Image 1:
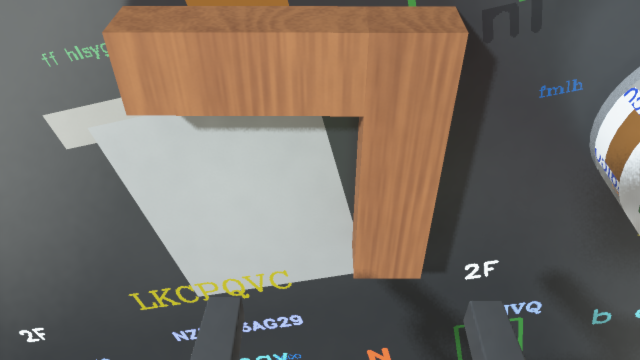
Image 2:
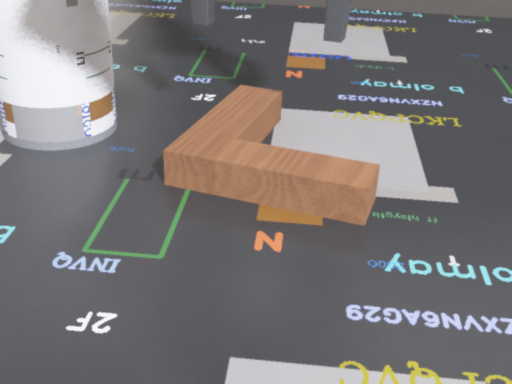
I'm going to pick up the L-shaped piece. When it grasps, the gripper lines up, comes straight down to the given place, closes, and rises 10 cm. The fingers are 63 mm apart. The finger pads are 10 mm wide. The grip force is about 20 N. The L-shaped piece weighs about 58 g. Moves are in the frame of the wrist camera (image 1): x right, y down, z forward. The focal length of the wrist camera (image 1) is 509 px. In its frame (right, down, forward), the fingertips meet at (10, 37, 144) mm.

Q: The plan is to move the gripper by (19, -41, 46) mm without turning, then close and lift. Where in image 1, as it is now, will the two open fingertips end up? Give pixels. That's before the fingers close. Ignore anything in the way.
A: (311, 167) and (480, 169)

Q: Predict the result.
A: It's held firmly, and lifts cleanly.

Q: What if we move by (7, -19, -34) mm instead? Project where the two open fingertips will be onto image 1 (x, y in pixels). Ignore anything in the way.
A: (250, 259) and (543, 263)

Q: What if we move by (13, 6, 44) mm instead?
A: (295, 294) and (465, 297)
